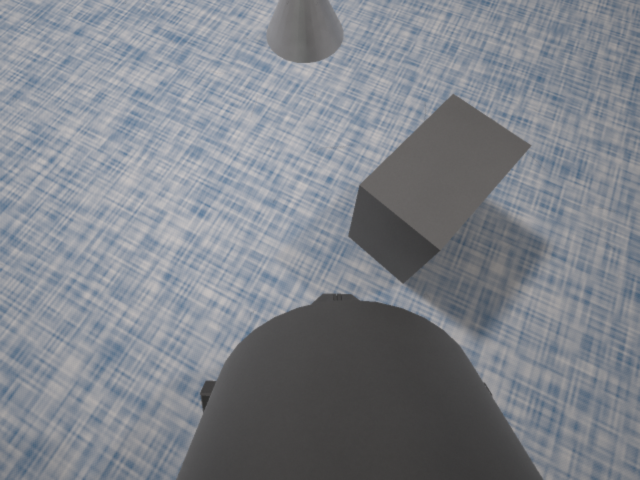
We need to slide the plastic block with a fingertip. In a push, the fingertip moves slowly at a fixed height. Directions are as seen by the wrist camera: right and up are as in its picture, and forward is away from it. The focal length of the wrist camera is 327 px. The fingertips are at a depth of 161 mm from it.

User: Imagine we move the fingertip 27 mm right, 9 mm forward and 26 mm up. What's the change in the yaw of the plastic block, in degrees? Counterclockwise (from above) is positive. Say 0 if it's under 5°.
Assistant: 0

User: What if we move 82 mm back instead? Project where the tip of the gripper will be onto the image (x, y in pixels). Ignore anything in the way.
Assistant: [353, 361]
